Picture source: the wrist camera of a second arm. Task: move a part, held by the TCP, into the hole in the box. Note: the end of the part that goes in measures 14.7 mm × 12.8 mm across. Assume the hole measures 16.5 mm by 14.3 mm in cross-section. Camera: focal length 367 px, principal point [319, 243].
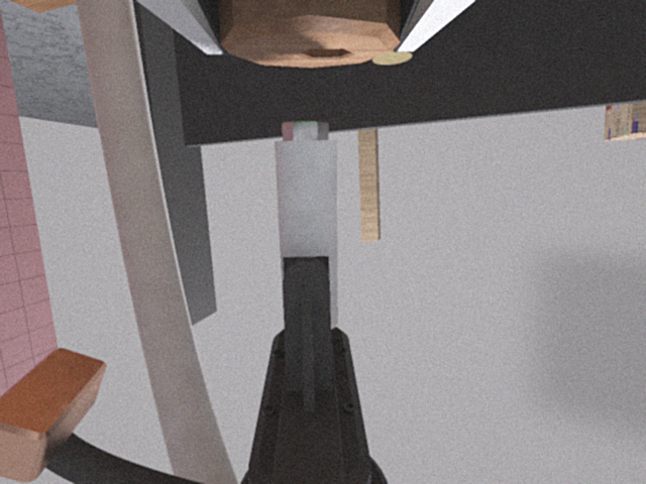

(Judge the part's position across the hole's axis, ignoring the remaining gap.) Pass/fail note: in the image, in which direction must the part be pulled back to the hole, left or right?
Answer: Right
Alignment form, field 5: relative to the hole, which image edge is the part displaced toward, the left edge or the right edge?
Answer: Left edge
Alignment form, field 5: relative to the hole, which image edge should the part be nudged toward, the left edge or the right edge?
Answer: Right edge
